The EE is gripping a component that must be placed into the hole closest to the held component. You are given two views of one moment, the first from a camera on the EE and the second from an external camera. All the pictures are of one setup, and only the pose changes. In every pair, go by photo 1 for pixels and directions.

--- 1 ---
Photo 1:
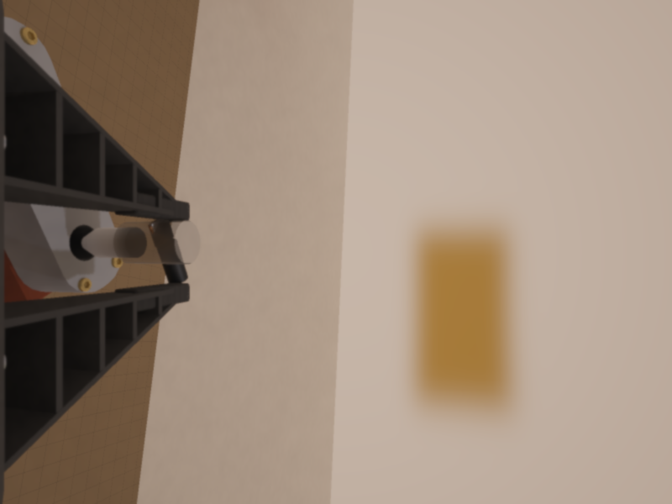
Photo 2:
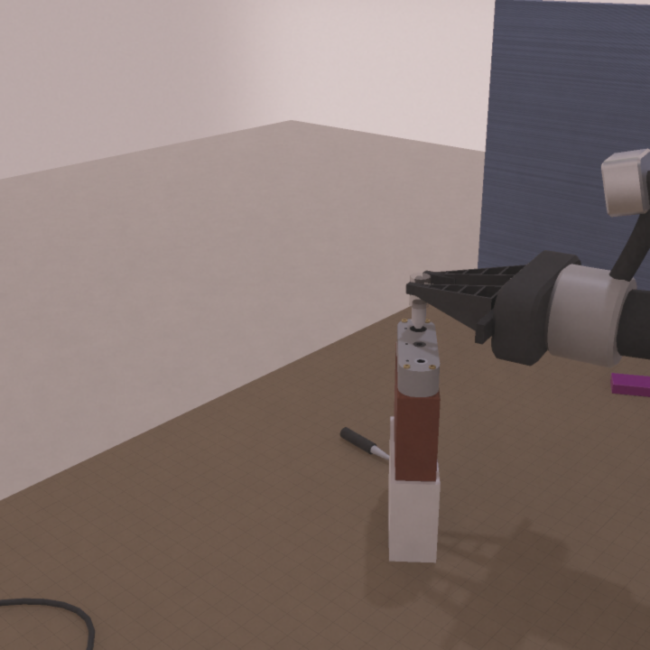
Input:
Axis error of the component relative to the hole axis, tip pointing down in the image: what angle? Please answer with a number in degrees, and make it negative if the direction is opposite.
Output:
0

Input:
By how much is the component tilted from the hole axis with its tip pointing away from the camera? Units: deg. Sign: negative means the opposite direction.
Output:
0
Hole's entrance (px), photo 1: [84, 242]
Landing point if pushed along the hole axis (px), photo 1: [84, 242]
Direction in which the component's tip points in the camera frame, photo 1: [-0.97, 0.00, 0.25]

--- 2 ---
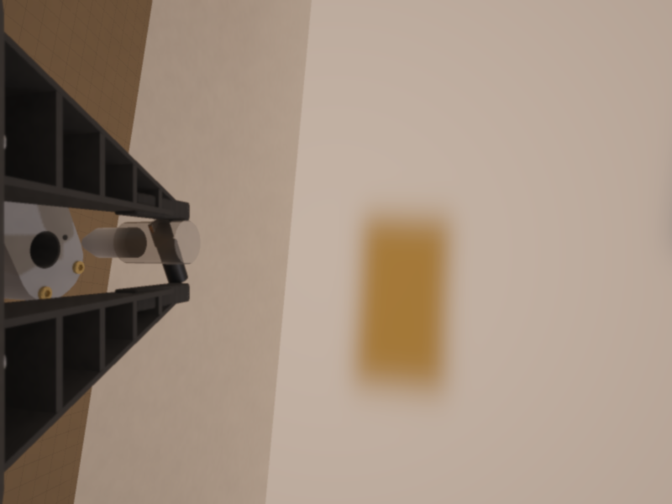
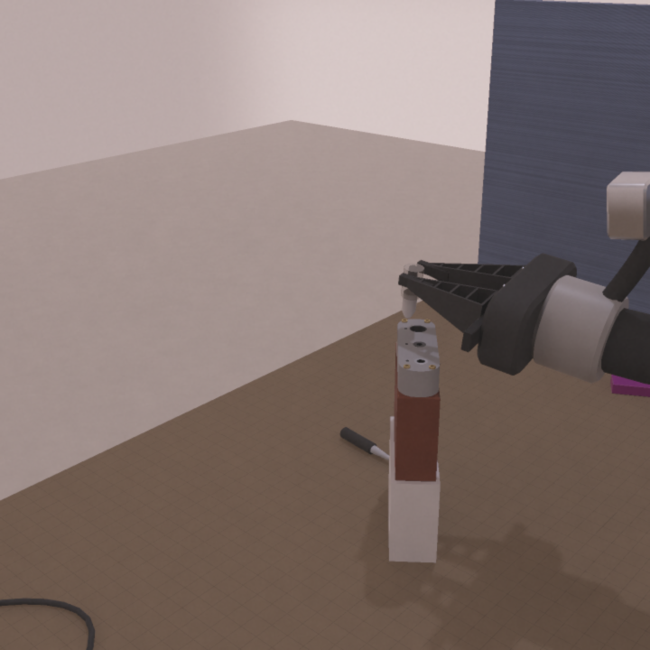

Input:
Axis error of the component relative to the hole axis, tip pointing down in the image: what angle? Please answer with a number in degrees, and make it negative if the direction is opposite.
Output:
+3

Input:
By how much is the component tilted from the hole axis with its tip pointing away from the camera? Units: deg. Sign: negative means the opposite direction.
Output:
+7
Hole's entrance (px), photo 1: [45, 249]
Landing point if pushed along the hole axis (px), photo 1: [63, 241]
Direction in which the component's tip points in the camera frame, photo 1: [-0.97, 0.00, 0.25]
